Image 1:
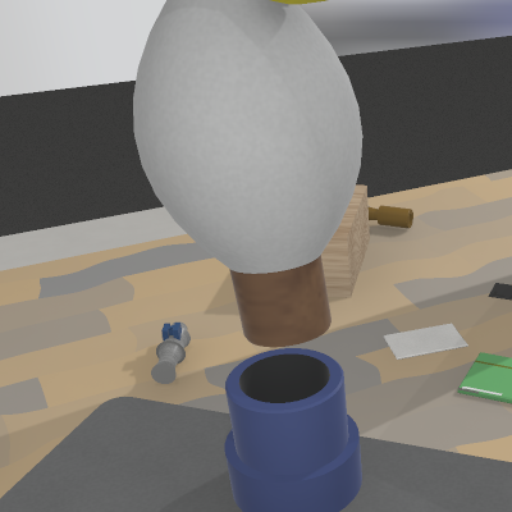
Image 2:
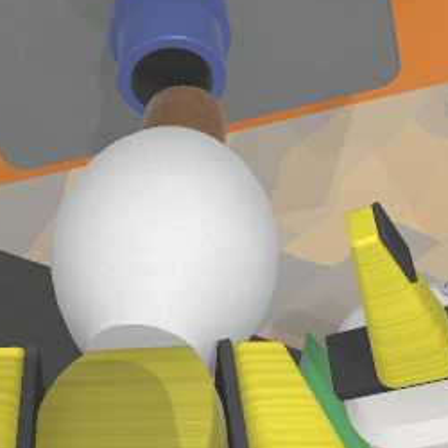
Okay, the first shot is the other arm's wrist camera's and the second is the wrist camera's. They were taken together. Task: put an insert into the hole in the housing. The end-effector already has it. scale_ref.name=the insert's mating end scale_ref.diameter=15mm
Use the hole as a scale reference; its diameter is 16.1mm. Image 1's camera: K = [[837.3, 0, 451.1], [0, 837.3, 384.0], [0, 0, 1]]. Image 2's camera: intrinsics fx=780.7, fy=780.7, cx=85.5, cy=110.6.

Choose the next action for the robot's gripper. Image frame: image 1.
Swing the insert's rear end 4° right and 8° towards the camera, pivoting on its tip. Move the insert 1.6 mm left and 1.7 mm away from the camera. Then guide it straight in.
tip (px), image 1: (288, 329)
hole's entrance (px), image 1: (284, 377)
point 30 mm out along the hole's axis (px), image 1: (265, 220)
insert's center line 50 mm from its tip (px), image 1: (228, 11)
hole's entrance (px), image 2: (171, 81)
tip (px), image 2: (186, 117)
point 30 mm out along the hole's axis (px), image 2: (176, 193)
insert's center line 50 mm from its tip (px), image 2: (147, 343)
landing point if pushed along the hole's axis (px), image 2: (183, 81)
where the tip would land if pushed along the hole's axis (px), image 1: (294, 381)
